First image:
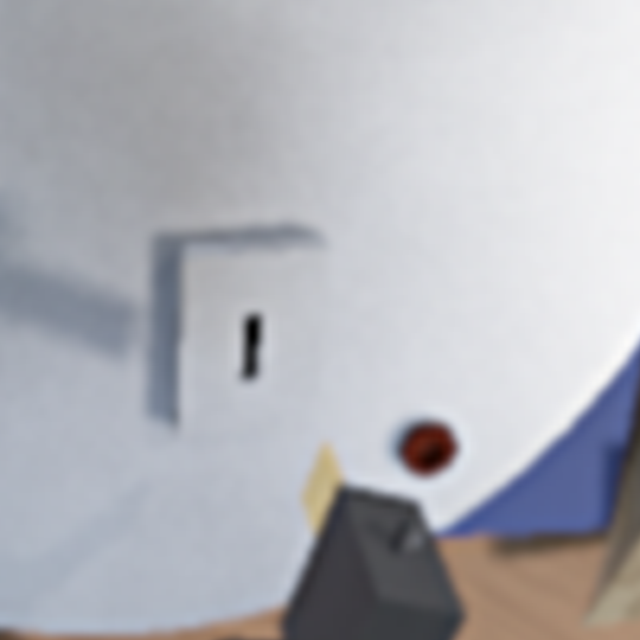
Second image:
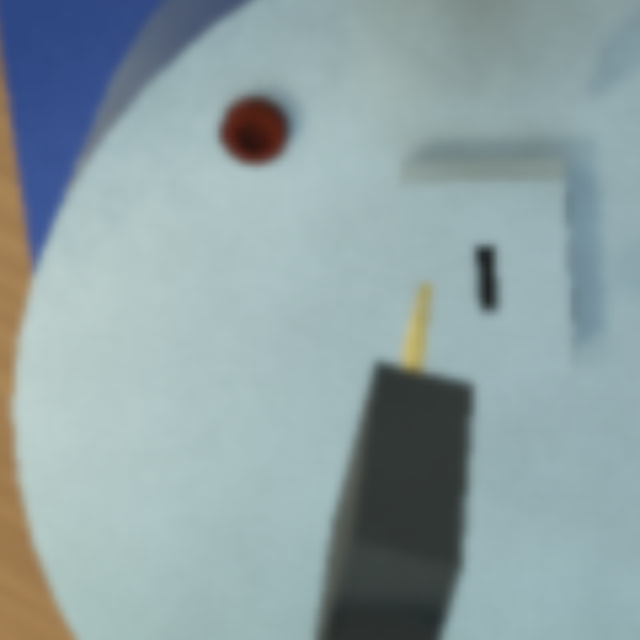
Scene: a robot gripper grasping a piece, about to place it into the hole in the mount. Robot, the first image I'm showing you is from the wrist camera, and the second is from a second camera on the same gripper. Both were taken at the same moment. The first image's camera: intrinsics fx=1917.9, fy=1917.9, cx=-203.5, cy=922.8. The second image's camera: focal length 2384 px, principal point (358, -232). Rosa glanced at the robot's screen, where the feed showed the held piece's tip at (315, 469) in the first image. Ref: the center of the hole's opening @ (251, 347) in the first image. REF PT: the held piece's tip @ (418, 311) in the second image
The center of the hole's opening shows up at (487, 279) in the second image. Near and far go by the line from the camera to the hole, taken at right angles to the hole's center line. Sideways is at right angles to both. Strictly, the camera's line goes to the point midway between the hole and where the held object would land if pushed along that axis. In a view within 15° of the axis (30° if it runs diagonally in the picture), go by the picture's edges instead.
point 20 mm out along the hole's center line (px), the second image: (476, 450)
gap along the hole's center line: 12.2 mm
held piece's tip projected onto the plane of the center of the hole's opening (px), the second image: (429, 215)
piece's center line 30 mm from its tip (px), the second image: (384, 619)

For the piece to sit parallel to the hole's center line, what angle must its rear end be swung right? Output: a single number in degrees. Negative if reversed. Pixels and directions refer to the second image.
0

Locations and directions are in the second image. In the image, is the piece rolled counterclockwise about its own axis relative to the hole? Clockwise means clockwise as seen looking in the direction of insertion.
no

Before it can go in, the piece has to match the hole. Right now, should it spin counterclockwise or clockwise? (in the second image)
counterclockwise
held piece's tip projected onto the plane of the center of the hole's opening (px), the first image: (294, 404)
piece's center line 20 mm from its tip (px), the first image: (357, 594)
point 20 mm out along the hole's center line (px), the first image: (284, 454)

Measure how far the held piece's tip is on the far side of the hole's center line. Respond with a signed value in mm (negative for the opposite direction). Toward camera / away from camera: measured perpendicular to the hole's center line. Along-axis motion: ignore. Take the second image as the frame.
-4.7

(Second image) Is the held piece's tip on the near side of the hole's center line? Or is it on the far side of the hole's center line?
near side

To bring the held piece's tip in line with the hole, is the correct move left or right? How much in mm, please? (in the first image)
left, 1.8 mm
